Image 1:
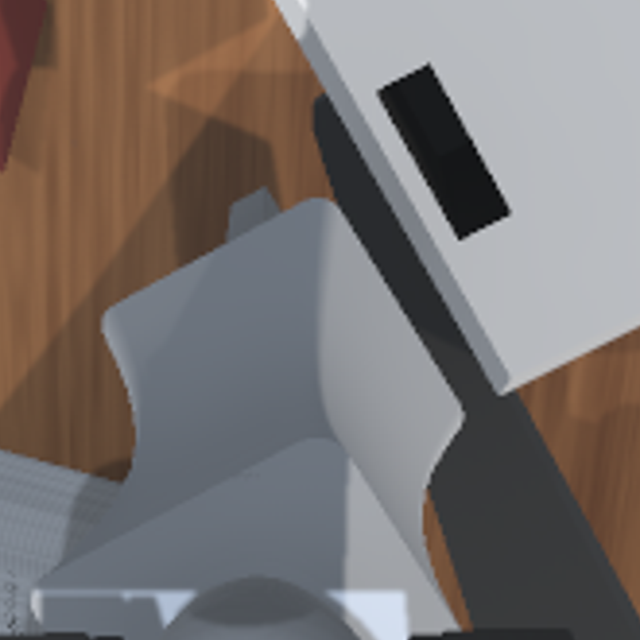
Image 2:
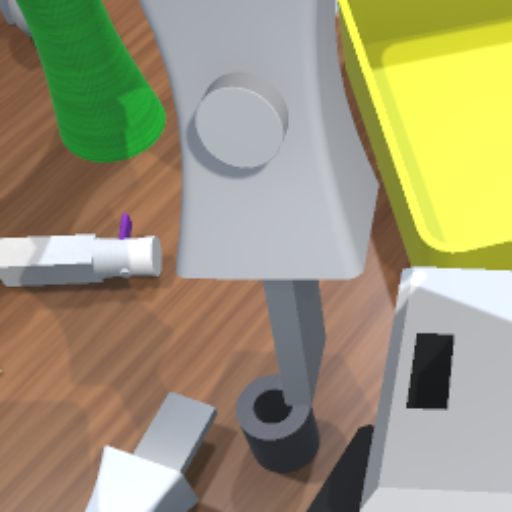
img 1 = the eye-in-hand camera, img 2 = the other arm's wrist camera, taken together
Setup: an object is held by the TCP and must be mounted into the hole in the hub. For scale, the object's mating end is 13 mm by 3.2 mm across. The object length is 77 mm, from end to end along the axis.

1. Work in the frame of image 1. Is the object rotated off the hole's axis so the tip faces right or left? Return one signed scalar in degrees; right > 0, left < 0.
1
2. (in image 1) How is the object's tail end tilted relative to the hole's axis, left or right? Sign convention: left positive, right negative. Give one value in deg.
1
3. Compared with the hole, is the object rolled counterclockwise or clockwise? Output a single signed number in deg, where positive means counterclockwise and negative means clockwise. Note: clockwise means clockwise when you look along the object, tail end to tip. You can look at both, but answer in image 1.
2
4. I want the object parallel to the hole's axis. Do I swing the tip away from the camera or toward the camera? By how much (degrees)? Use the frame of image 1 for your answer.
0°
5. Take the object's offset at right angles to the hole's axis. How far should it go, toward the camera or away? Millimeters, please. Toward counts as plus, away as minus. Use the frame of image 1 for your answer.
+7.3 mm
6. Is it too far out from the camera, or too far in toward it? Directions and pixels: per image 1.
Too far out from the camera, 7.3 mm.
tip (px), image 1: [288, 256]
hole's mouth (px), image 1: [444, 153]
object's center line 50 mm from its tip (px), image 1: [275, 589]
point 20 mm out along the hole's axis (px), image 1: [467, 243]
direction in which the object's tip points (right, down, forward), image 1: [0.01, -0.24, 0.97]
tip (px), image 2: [306, 371]
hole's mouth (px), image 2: [431, 369]
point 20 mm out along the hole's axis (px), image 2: [429, 234]
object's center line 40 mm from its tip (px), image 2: [257, 59]
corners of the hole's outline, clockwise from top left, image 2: [416, 332], [454, 334], [447, 409], [406, 408]
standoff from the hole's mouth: 0.2 mm
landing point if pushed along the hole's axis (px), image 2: [307, 373]
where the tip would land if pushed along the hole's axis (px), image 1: [288, 256]
